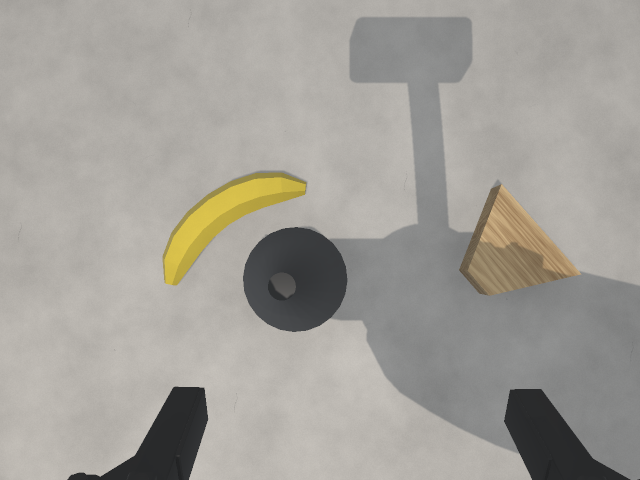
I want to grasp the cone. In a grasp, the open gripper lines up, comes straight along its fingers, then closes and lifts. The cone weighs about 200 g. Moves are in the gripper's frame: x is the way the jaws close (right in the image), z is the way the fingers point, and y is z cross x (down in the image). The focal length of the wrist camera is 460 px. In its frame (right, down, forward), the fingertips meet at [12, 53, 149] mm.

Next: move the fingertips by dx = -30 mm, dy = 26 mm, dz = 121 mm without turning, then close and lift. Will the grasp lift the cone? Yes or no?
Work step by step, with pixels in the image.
Open fingertips: [209, 293] and [373, 293]
Their height above the table: 84 mm
Way in: clear.
The fingers overlap it by 20 mm from their tips.
Width at the pads: 27 mm
Once gripped, the pads press on it about 20° from head-on.
Weight: about 200 g
Center of mass: [292, 280]
The pads can hold that.
Answer: Yes
